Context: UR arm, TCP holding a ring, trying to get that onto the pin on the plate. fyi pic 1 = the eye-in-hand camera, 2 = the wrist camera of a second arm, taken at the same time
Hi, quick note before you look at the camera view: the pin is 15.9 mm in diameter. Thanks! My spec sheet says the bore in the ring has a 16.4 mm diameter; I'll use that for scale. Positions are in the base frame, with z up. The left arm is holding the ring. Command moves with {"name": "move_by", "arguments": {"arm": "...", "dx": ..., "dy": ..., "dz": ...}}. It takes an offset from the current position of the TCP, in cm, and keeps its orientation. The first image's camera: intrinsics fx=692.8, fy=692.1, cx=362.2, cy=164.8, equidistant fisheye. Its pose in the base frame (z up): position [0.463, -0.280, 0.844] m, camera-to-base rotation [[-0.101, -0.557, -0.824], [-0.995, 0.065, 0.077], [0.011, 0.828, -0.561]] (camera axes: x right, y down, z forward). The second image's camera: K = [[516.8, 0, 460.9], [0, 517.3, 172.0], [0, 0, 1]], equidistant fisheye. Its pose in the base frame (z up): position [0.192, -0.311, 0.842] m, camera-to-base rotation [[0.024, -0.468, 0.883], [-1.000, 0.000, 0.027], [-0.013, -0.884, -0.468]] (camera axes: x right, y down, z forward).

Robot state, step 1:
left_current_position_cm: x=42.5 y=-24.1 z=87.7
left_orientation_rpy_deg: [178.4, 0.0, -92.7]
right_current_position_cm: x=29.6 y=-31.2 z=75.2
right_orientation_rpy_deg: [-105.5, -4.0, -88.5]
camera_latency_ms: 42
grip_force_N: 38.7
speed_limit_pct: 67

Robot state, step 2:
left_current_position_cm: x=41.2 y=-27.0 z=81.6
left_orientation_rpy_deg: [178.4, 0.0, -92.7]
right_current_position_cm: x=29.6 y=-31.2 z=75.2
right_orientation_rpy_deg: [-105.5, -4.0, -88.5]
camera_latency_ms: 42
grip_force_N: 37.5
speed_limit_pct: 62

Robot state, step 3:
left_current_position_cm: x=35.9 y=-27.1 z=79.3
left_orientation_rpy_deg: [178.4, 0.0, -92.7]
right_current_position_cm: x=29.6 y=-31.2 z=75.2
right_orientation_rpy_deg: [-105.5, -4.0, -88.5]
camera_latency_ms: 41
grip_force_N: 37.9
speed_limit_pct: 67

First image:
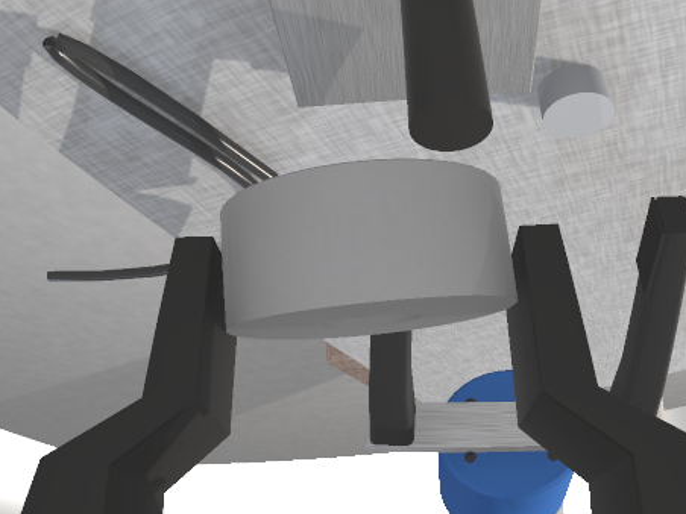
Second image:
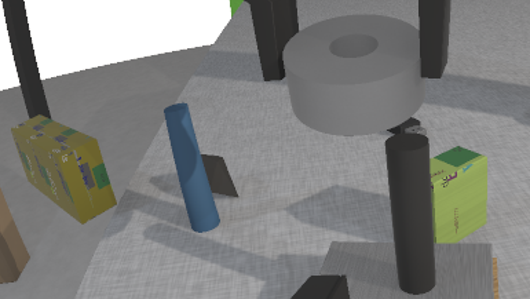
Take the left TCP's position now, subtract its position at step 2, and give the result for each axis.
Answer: x=-5.3 y=-0.1 z=-2.3
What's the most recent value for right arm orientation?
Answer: [-105.5, -4.0, -88.5]
